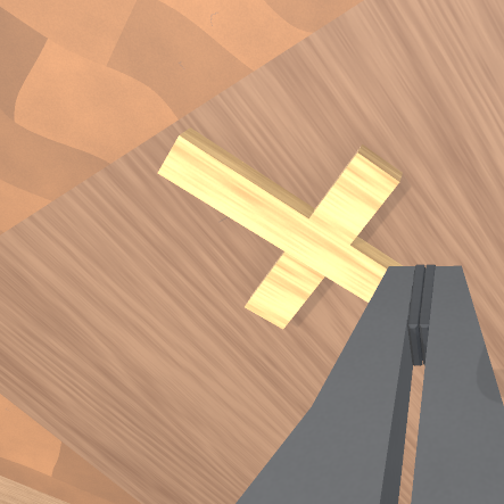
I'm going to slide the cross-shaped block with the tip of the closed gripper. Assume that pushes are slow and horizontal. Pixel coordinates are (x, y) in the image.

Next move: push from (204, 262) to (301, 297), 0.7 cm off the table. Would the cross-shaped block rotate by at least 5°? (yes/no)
yes
